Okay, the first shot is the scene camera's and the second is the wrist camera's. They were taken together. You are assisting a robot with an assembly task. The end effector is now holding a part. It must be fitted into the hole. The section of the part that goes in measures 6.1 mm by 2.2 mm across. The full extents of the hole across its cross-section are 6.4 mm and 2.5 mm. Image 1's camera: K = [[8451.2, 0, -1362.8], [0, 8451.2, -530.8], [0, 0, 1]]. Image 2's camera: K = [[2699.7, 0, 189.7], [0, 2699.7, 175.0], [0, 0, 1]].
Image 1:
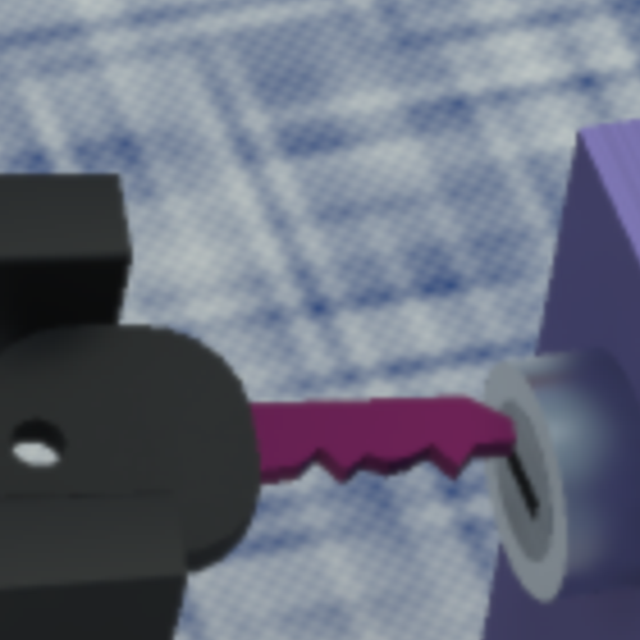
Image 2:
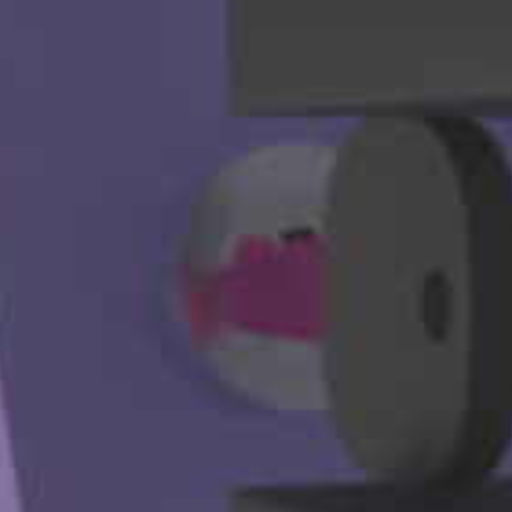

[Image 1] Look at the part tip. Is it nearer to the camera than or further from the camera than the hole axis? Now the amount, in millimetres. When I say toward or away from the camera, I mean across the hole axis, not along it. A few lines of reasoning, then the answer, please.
Image 1: leading end at (512, 437), hole at (523, 481)
Image 2: leading end at (231, 280), hole at (305, 276)
Let g be the gap along the axis, d the offset away from image 1's camera, and s the offset downward in image 1
s ≈ -3.3 mm
In image 1 it looks 0.2 mm out along the axis: 0.95 g + 0.3 d = 0.2
In image 2 it looks -1.1 mm across the axis (down is positive): 0.71 d - 0.7 s = -1.1
Solving: g = 1.7 mm, d = -4.8 mm
So: 4.8 mm nearer
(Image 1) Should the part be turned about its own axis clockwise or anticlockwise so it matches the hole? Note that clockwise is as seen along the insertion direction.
anticlockwise
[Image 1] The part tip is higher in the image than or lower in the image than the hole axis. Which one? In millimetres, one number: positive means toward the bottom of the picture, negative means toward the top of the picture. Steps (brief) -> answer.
Leading end at (512, 437), hole at (523, 481)
Gap along the axis ≈ 1.7 mm
Pushed straight in, it lands at (534, 433)
Its miss has a component of 45.2 px toward the top of the picture
Scale that way ≈ 13.68 px/mm
Offset = 45.2 / 13.68 = 3.3 mm
So: -3.3
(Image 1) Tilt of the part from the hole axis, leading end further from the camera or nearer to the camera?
nearer
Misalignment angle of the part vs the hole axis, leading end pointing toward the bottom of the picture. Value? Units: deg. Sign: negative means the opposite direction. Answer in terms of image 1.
+7
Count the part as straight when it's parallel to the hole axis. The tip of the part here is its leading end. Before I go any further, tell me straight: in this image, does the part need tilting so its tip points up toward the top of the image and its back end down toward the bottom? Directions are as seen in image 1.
Yes
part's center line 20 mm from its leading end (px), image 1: (241, 446)
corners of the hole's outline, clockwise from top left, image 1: (511, 438), (539, 503), (535, 524), (507, 459)
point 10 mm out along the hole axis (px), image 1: (393, 501)
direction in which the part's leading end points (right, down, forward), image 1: [1.00, -0.03, 0.00]
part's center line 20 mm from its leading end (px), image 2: (351, 293)
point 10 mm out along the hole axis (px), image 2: (362, 258)
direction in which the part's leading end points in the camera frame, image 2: [-0.33, 0.00, 0.94]
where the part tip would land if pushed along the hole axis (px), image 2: (222, 283)
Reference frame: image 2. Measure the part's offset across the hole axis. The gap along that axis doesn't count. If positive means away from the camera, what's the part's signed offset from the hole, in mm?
-5.7 mm
